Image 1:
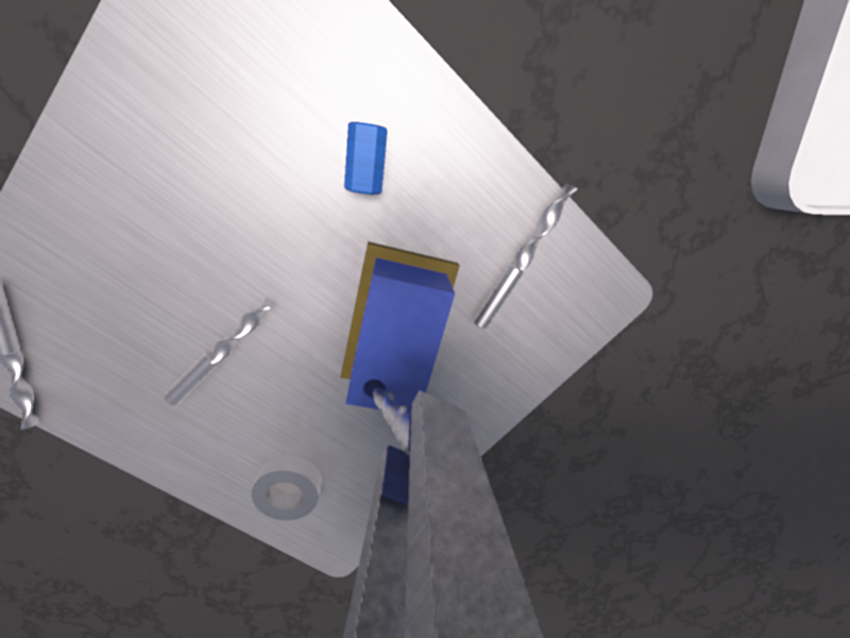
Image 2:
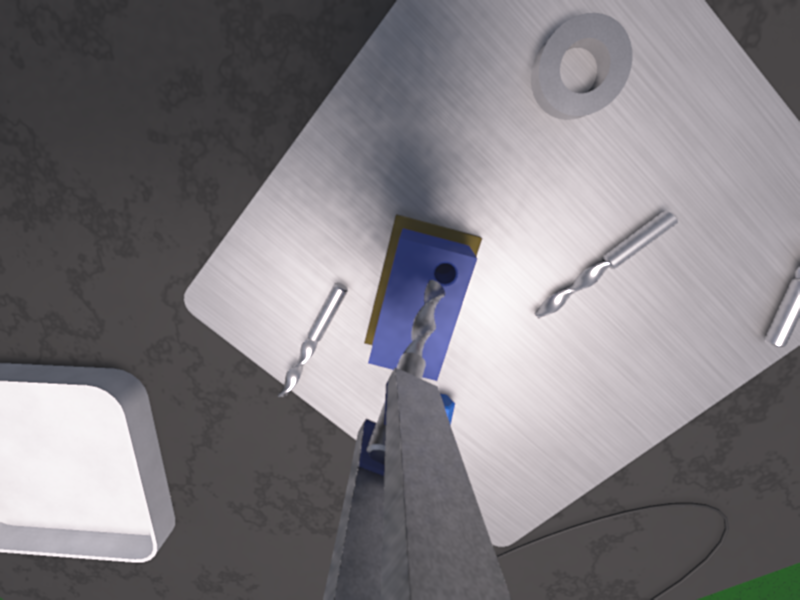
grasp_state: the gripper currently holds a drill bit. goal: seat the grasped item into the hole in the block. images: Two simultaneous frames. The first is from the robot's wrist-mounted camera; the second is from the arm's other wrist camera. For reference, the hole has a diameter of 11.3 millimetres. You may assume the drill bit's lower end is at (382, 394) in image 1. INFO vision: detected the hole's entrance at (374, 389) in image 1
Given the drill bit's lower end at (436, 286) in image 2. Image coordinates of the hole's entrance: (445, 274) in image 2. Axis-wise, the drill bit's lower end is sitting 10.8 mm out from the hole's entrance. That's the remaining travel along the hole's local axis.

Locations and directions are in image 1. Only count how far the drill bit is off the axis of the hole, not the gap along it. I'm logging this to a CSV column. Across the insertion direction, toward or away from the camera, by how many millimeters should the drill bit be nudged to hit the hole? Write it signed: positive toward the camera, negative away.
-4.1
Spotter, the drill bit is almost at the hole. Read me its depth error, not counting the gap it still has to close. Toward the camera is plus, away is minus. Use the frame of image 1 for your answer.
+4.1 mm
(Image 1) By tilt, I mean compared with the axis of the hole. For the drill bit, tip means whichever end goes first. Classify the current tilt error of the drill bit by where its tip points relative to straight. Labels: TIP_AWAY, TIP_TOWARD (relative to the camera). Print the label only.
TIP_AWAY
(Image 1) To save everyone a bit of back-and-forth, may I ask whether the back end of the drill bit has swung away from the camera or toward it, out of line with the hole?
Toward
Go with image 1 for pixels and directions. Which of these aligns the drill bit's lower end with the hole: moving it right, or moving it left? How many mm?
Left, 4.1 mm
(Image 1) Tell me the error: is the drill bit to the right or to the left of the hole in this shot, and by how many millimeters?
To the right, 4.1 millimeters
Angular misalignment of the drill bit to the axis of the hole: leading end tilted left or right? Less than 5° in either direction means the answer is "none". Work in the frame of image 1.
Left
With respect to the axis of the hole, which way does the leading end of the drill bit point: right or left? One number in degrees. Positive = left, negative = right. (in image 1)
10
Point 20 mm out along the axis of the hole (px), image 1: (372, 412)
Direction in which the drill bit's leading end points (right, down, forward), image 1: [-0.26, -0.05, 0.96]
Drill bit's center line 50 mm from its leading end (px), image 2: (413, 359)
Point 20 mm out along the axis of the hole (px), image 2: (447, 284)
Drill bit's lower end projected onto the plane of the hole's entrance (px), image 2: (436, 280)
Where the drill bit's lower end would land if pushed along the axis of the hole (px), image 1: (382, 383)
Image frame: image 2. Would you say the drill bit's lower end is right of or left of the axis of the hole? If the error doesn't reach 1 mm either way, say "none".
Left
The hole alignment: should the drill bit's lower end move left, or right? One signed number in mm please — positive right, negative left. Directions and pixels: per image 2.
5.2
